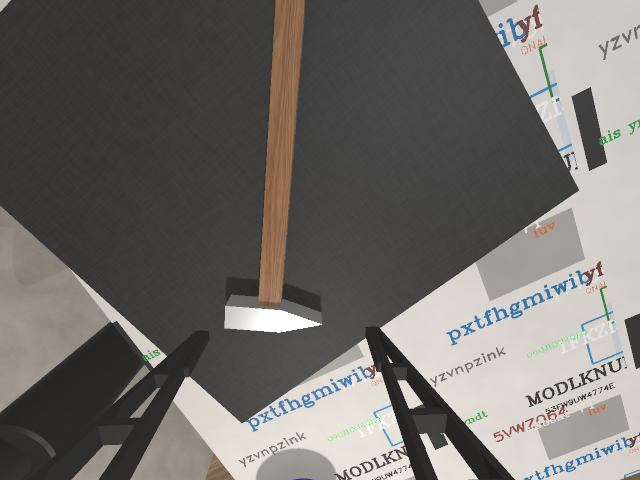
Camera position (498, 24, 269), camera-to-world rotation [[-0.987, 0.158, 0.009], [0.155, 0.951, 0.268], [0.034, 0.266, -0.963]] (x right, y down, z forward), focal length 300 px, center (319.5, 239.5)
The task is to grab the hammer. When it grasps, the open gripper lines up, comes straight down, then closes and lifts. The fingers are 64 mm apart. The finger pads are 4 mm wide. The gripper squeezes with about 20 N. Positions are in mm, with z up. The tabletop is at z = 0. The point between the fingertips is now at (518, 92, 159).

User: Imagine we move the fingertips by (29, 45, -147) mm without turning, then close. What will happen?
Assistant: It's held firmly, and lifts cleanly.
